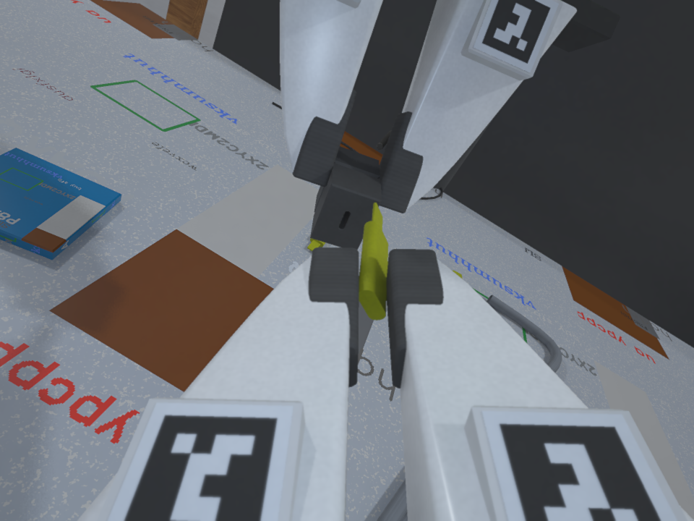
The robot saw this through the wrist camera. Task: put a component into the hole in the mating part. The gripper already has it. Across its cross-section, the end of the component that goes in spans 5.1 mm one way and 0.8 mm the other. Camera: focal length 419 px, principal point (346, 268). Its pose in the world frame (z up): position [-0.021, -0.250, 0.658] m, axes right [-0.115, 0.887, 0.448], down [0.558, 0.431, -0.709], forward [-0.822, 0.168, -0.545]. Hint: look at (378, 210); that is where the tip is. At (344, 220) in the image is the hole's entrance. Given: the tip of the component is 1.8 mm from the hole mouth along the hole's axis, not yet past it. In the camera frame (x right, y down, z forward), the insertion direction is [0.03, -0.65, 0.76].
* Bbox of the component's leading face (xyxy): [372, 201, 383, 218]
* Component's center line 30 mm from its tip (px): (372, 300)
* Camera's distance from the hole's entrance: 10.8 cm
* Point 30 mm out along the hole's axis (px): (340, 304)
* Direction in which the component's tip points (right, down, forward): [0.09, -0.68, 0.73]
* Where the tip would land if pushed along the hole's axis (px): (377, 206)

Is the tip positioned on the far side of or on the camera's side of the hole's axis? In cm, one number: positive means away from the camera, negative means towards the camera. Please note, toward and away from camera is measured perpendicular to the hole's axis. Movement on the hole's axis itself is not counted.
-0.4

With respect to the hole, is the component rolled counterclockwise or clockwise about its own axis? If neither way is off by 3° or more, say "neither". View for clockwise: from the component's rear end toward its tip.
Counterclockwise

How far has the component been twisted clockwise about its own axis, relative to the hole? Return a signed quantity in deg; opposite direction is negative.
-44

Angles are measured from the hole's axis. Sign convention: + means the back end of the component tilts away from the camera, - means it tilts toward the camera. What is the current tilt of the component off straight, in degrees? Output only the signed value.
+3

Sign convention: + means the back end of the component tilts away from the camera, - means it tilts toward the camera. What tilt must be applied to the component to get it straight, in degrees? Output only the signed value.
-3

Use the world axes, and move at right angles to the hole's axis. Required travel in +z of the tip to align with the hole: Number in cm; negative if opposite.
-0.8

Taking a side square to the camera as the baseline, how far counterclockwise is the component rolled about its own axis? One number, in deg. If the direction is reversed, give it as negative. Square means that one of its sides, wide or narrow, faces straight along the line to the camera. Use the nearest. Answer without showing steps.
24

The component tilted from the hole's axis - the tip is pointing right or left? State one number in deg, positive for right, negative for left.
4

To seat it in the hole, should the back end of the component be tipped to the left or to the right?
right

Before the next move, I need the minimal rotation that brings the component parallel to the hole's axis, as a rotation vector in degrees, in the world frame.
[1, -4, 2]

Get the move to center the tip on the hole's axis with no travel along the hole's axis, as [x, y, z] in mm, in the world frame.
[0.3, -5.5, -7.6]

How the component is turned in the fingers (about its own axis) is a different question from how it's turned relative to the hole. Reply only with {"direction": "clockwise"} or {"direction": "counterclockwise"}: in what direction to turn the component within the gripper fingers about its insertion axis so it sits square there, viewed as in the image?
{"direction": "clockwise"}

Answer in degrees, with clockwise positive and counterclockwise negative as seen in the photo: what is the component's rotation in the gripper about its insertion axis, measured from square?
-24°
